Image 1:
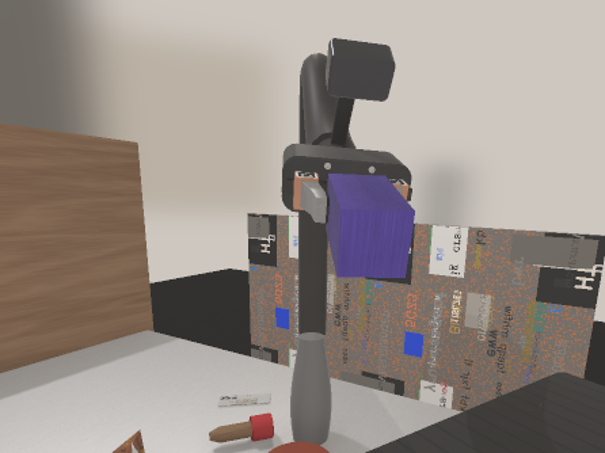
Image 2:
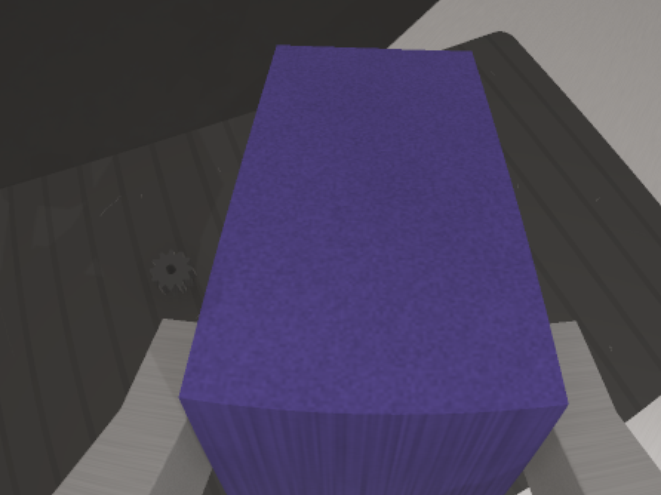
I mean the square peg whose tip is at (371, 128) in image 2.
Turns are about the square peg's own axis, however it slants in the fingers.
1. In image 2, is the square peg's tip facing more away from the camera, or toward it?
Away
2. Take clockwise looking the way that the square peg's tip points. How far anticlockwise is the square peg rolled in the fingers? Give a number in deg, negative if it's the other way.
-2.0
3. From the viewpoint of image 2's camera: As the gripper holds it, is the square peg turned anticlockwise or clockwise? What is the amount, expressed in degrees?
2.0° clockwise
